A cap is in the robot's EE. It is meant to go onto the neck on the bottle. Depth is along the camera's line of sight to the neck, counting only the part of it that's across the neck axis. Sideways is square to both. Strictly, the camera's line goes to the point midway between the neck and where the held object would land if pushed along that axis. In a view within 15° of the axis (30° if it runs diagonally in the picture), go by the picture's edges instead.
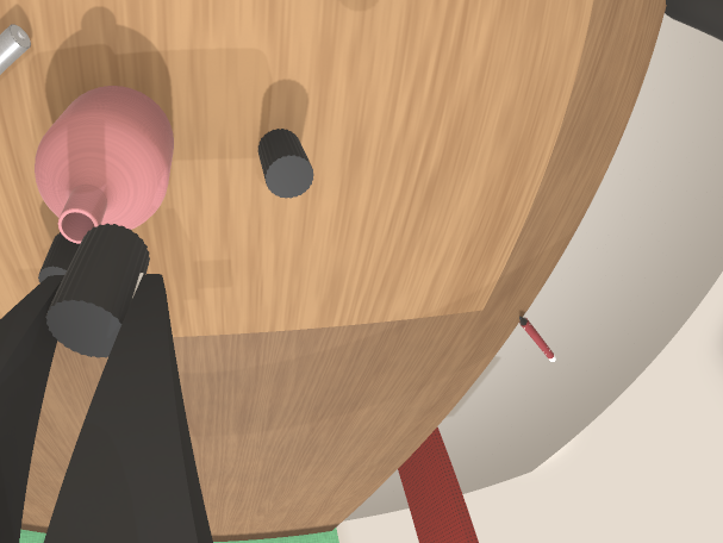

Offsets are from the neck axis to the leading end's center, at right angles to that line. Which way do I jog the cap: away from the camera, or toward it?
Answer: away
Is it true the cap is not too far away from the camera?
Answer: Yes
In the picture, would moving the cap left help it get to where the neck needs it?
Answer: Yes
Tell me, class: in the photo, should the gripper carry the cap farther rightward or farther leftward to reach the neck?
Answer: It should carry it farther leftward.
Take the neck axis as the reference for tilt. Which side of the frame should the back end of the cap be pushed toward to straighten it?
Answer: Right
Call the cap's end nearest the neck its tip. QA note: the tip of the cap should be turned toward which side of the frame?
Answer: Left
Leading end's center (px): (115, 253)
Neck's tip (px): (78, 227)
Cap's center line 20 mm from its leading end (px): (97, 300)
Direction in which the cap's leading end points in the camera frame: [-0.02, -0.63, 0.78]
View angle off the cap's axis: 42°
